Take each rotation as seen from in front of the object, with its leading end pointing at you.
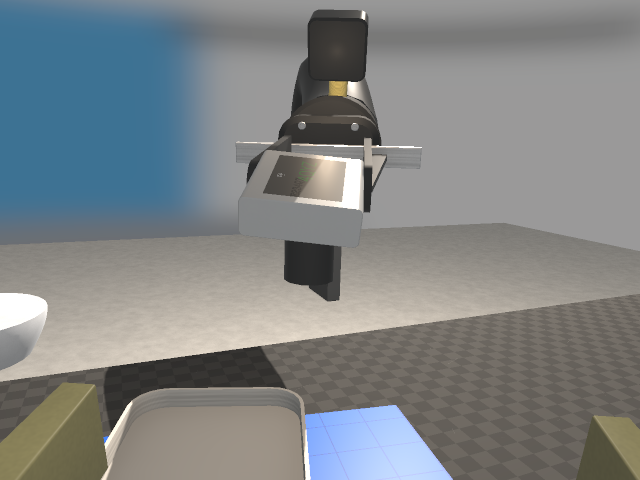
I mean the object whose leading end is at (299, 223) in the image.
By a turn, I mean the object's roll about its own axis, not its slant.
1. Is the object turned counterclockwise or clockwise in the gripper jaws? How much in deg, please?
clockwise, 5°
